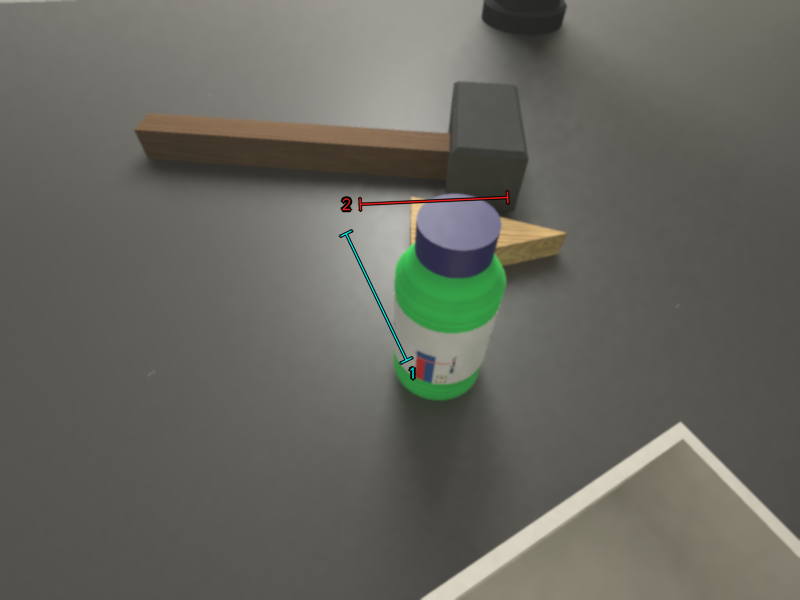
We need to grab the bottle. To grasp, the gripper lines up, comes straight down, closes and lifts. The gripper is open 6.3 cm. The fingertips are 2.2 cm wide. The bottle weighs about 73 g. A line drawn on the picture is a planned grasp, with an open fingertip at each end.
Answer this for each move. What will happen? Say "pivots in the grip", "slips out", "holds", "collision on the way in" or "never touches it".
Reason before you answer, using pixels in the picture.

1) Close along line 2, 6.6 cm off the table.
Open fingertips: (360, 204) and (507, 197)
Way in: clear.
Between the pads: nothing. They close 0.9 cm to the side of it.
Answer: never touches it
